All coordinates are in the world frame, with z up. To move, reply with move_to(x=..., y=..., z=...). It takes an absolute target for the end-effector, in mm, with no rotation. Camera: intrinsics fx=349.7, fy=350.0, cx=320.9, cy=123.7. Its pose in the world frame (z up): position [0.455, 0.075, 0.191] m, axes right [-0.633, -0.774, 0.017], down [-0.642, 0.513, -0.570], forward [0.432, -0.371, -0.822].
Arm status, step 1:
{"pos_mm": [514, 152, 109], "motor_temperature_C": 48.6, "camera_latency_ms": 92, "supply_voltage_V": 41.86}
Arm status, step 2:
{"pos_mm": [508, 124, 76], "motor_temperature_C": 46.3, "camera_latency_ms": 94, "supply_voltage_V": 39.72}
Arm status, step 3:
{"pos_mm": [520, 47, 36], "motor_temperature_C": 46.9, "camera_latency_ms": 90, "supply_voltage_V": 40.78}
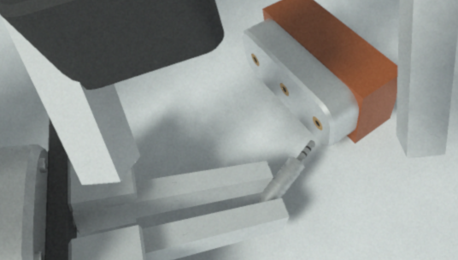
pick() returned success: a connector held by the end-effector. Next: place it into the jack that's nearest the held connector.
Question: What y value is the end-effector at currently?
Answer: 47 mm
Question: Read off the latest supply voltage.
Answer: 40.78 V
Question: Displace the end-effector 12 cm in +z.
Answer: move_to(x=520, y=47, z=156)
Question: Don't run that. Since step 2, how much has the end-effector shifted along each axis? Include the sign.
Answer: [12, -77, -40]
